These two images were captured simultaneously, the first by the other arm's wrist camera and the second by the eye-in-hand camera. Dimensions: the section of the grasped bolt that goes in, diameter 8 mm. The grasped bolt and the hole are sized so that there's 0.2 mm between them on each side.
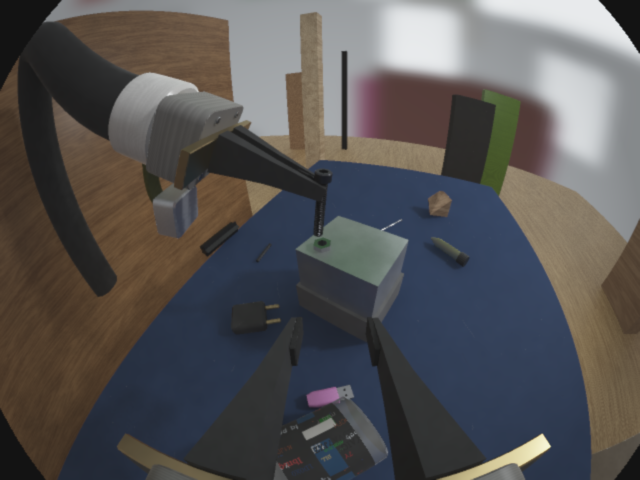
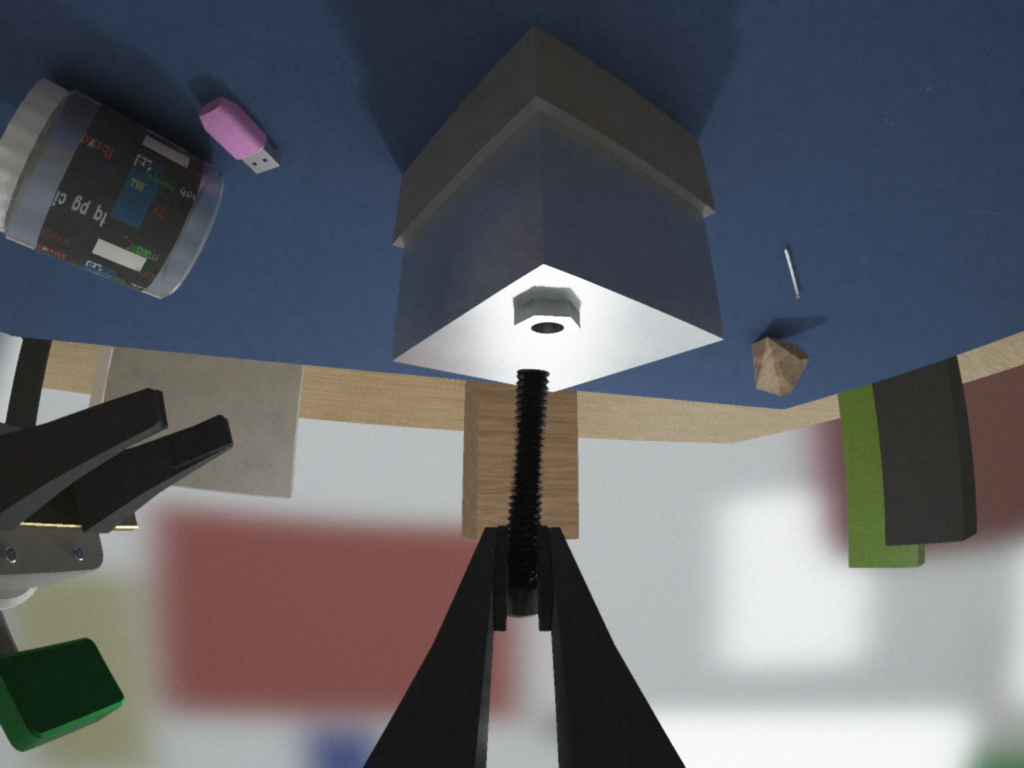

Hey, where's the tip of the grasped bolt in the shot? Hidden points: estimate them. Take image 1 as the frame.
(318, 234)
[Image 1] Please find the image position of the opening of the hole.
(322, 242)
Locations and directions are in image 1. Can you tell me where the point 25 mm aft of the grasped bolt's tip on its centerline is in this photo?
(320, 208)
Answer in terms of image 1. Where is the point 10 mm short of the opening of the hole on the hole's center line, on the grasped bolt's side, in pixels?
(321, 233)
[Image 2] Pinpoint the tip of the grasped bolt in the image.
(533, 371)
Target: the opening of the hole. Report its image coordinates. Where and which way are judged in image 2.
(547, 328)
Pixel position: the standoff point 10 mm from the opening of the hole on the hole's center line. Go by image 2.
(548, 368)
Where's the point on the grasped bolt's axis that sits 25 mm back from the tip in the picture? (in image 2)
(526, 482)
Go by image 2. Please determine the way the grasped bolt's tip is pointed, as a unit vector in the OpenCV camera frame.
[0.06, -0.99, 0.15]
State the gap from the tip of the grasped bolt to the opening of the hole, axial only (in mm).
11.7
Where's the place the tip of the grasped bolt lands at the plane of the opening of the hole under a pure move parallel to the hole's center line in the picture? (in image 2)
(533, 323)
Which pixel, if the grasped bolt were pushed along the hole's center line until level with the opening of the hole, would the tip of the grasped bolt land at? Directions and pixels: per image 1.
(318, 245)
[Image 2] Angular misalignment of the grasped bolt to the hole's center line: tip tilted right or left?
right
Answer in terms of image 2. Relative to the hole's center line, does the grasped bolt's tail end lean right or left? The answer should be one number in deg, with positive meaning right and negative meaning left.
-3
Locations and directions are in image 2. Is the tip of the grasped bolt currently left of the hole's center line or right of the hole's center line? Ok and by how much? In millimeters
3.4 mm left
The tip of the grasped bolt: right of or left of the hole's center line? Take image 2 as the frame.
left
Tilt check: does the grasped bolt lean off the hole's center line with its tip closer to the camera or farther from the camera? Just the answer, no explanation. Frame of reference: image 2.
closer
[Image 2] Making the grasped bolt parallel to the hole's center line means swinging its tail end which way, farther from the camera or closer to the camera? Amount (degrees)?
6° closer
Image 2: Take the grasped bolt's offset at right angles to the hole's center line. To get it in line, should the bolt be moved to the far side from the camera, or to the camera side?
To the far side from the camera, 3.2 mm.
